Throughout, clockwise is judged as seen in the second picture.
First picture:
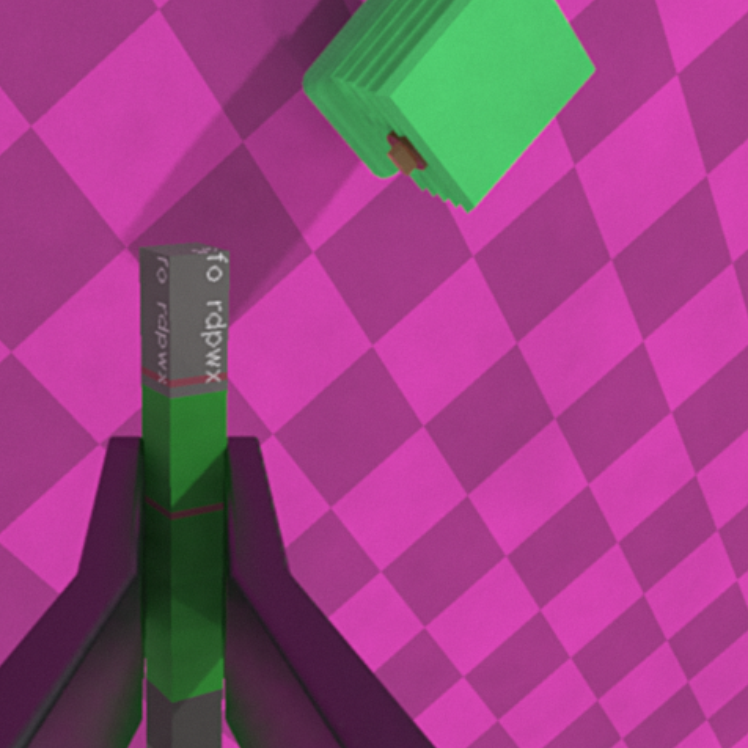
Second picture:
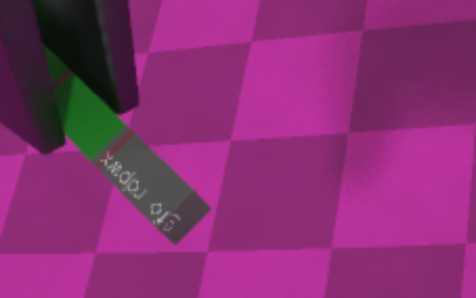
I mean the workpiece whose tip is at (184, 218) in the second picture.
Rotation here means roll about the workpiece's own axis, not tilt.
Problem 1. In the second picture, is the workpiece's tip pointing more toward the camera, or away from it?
Toward

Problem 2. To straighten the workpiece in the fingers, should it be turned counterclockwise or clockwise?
Clockwise

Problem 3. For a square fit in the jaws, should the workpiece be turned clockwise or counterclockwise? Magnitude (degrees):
28 deg clockwise
